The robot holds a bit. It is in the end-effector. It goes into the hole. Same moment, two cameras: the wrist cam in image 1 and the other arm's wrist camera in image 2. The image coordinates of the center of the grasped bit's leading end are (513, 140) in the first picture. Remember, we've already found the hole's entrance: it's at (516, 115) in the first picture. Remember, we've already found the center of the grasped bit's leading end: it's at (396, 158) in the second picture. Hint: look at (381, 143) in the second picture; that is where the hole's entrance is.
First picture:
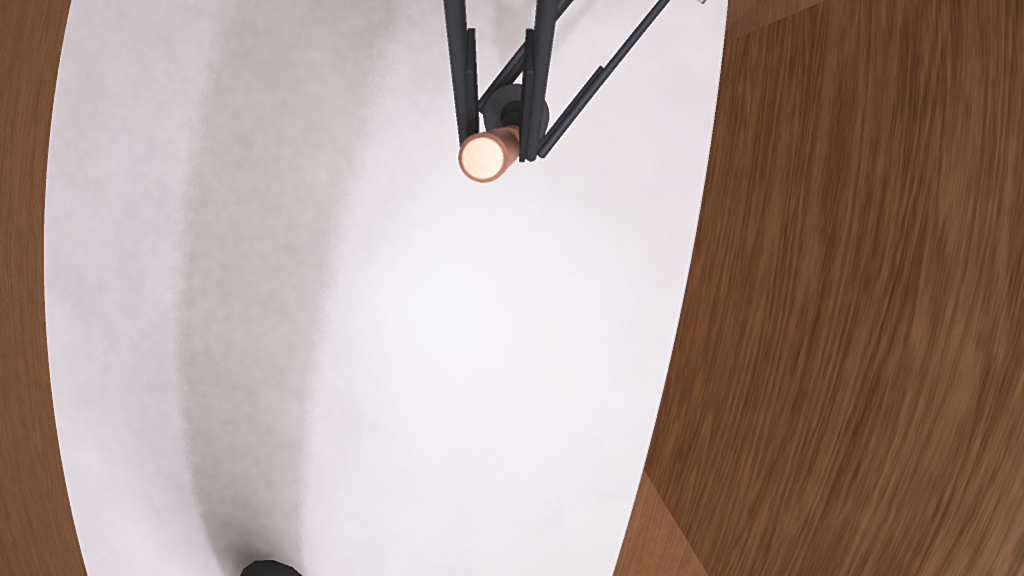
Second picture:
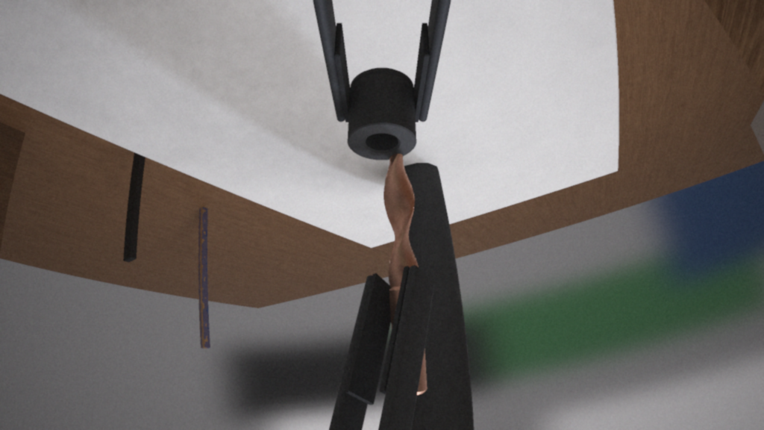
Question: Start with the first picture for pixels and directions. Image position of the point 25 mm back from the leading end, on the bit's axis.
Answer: (507, 144)
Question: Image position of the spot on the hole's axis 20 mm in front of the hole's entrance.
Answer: (516, 102)
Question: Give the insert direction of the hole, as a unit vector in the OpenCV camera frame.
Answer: [0.00, -0.10, 1.00]
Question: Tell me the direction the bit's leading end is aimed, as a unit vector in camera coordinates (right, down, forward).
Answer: [0.08, -0.30, 0.95]
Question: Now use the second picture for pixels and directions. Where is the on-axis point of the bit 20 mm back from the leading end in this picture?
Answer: (400, 215)
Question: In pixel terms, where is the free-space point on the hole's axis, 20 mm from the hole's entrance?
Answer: (381, 198)
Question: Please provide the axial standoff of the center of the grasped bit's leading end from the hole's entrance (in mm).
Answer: 1.2 mm
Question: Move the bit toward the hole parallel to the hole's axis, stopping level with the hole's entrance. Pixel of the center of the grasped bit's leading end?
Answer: (396, 155)
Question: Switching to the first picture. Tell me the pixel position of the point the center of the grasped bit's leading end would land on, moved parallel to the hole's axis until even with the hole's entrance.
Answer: (513, 140)
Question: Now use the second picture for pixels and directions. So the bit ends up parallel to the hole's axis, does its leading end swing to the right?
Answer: yes
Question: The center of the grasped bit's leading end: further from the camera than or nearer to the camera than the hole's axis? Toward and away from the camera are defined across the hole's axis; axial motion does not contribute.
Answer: further
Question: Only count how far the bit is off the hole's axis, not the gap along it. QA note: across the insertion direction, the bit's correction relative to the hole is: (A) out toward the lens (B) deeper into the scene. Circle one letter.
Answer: A
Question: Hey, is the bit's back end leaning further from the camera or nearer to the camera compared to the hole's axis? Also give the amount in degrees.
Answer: further, 12°
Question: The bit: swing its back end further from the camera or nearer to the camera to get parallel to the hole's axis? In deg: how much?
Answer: nearer, 12°
